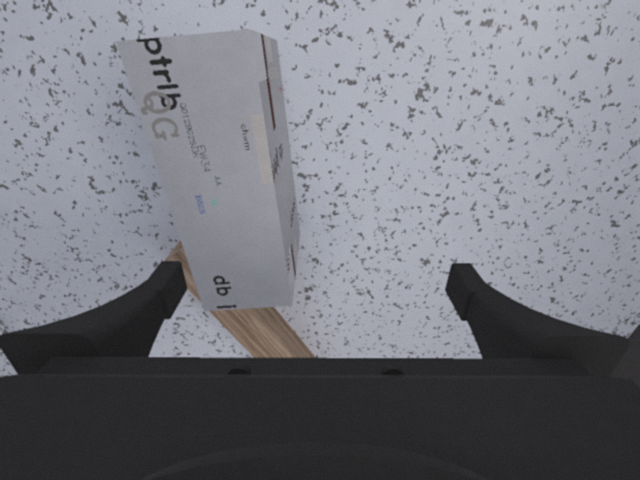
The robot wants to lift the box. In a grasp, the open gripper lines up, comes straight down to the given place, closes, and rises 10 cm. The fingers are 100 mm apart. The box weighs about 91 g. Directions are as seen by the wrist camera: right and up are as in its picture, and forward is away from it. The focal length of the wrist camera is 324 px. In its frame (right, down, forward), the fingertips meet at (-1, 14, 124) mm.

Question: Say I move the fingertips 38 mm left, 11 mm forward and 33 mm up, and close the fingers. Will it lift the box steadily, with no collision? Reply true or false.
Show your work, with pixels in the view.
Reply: Open fingertips: (104, 191) and (346, 193)
Their height above the table: 69 mm
Way in: clear.
The fingers overlap it by 6 mm from their tips.
Width at the pads: 43 mm
Once gripped, the pads press on it about 5° from head-on.
Weight: about 91 g
Center of mass: (241, 172), 2 mm horizontally from the middle of where it's gripped
The pads can hold that.
Answer: true

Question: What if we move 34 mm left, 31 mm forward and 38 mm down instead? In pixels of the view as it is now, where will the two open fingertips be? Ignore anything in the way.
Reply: (140, 348) and (350, 349)

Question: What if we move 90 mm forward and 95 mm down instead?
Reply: (242, 404) and (393, 404)

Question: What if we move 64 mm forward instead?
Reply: (231, 263) and (404, 264)

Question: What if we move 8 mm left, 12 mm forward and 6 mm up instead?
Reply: (178, 258) and (418, 259)

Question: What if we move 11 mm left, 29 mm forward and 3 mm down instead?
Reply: (188, 274) and (400, 275)

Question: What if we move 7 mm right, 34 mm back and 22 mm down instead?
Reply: (160, 370) and (521, 371)

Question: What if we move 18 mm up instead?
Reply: (185, 228) and (447, 230)

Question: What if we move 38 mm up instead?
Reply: (185, 175) and (447, 178)
